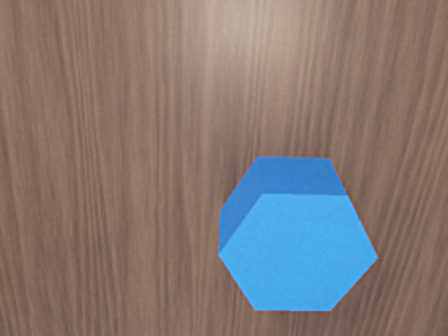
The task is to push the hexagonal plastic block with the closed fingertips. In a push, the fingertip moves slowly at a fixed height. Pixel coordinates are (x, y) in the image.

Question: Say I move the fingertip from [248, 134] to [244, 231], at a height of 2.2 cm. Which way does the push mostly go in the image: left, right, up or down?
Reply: down

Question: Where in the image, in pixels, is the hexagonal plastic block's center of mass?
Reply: [293, 232]

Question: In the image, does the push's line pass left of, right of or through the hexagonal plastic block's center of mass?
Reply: Left of it

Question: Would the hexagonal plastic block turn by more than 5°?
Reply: Yes.
